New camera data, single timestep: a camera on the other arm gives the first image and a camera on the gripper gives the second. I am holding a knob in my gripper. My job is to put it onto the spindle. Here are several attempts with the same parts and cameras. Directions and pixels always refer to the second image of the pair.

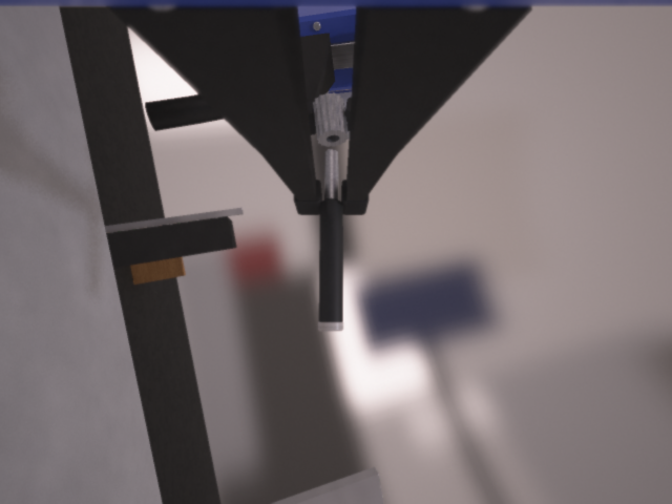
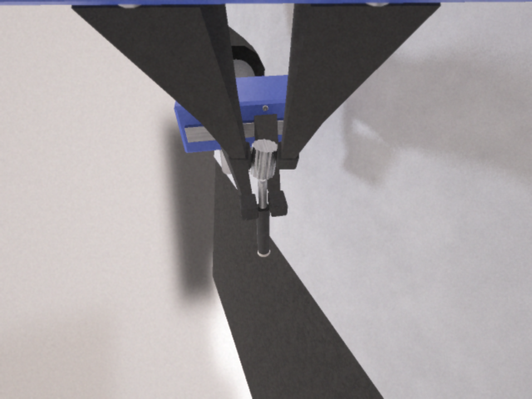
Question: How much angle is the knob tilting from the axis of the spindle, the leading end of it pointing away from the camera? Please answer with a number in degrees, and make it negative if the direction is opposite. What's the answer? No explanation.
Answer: -2

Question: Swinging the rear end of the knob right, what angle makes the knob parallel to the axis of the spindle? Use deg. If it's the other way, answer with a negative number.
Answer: -7

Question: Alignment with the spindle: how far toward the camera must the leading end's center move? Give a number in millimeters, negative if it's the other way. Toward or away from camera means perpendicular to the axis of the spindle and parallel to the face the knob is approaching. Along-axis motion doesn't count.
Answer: -4

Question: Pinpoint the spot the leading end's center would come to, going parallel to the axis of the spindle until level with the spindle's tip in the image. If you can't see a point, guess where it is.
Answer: (262, 183)

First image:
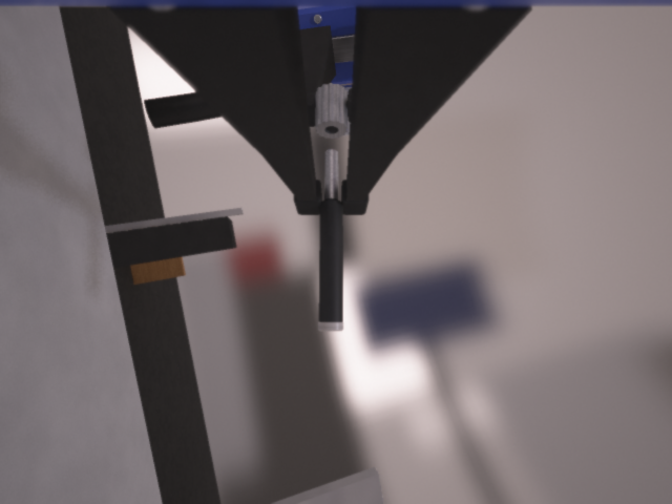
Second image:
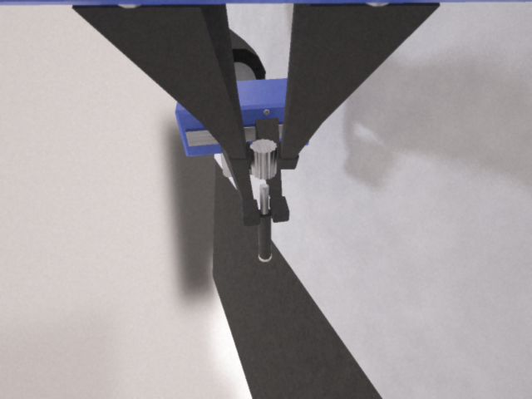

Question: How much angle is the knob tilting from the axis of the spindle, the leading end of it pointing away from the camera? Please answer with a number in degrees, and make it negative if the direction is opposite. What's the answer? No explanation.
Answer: 0

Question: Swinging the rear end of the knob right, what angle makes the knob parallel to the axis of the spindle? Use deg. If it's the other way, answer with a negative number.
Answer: 0

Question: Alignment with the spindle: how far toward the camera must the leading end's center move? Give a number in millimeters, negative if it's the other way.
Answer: 0

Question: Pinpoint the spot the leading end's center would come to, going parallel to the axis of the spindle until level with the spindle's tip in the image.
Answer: (264, 185)

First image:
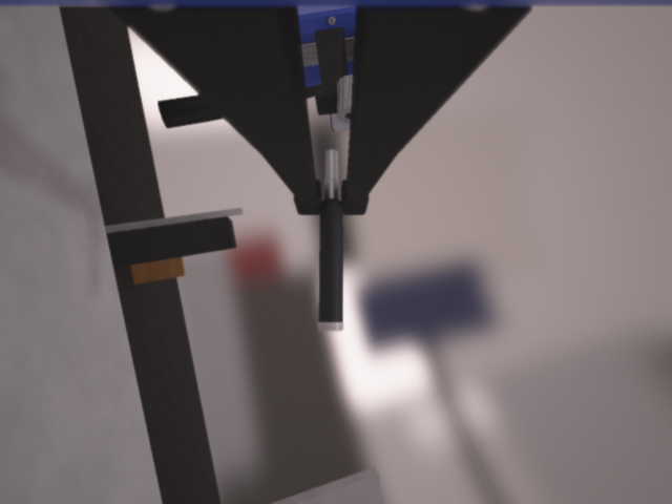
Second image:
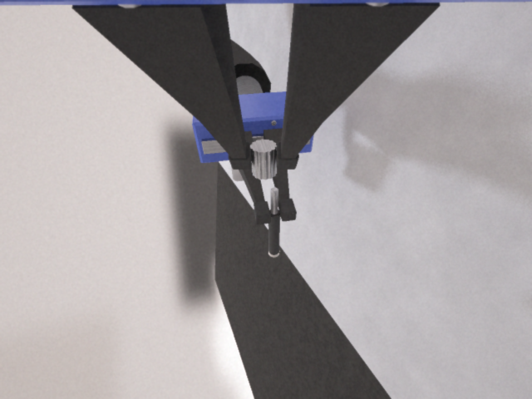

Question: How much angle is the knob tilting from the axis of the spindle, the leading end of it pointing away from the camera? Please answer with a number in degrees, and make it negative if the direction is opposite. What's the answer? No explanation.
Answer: -1

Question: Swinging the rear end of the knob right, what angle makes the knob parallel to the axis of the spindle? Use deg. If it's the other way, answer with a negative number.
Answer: 1

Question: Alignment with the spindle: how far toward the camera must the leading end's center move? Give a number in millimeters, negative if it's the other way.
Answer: -18

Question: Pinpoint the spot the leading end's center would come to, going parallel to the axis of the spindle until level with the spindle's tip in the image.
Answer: (265, 207)

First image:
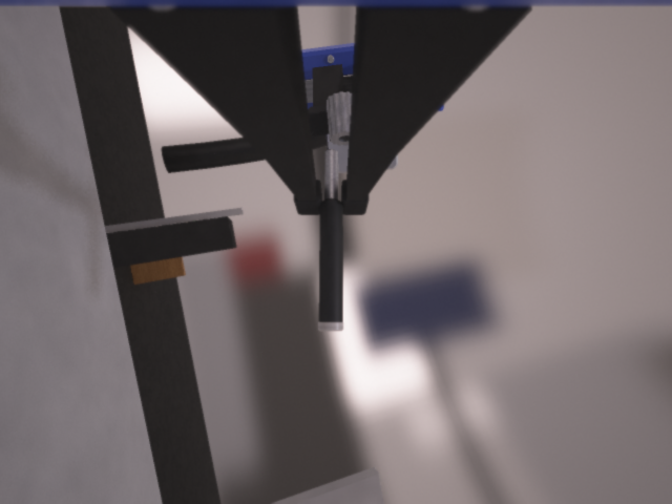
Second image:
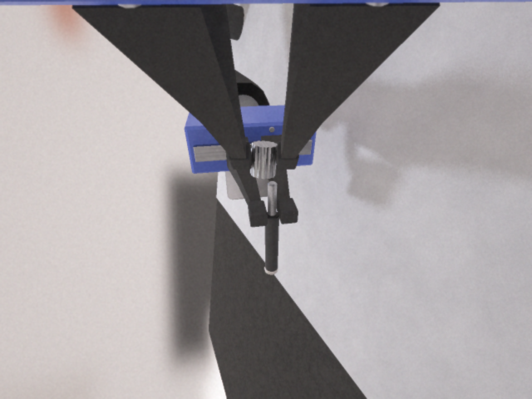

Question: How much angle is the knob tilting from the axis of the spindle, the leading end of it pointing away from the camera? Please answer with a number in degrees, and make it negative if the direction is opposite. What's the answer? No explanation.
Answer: -6

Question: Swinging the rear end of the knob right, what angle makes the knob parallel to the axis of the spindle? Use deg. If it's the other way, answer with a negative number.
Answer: -4

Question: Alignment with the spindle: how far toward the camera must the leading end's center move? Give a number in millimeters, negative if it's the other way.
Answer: -3

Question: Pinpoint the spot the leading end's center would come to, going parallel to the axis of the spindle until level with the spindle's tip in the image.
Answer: (263, 185)

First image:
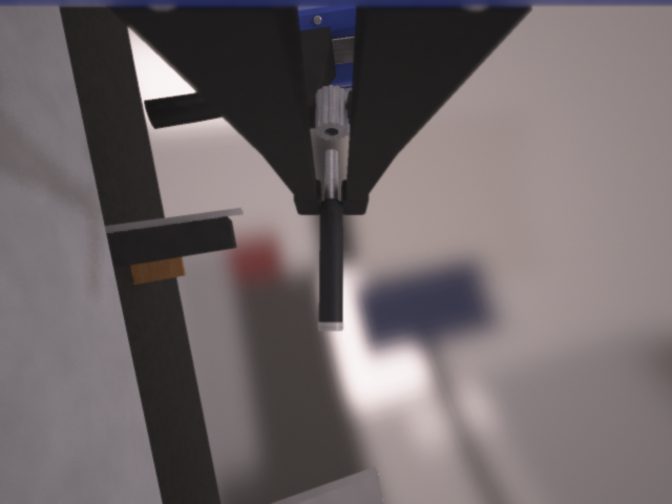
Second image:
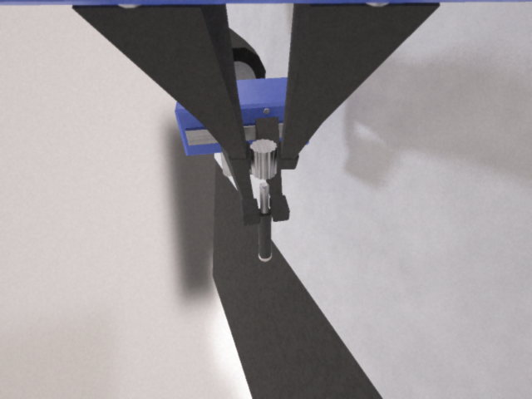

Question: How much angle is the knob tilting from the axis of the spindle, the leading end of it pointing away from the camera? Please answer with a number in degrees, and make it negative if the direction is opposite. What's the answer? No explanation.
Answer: 0

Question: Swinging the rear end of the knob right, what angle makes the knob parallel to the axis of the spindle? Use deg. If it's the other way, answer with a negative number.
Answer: 0

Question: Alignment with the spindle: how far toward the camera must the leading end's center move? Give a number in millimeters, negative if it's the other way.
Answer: 0

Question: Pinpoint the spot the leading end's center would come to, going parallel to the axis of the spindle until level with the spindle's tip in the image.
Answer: (264, 184)
